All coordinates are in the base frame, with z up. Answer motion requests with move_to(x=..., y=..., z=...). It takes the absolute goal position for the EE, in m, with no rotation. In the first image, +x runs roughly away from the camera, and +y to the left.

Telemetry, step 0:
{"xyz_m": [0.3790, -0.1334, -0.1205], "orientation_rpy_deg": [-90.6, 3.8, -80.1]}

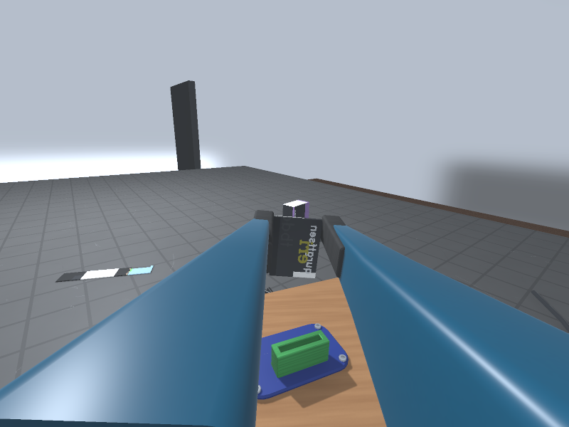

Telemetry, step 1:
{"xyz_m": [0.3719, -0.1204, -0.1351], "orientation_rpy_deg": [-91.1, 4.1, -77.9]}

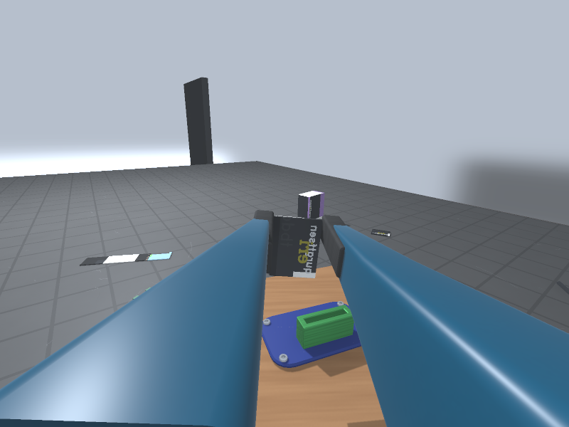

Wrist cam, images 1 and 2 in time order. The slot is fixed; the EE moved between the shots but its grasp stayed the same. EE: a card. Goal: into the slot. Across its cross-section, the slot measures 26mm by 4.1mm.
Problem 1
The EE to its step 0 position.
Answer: move_to(x=0.3790, y=-0.1334, z=-0.1205)
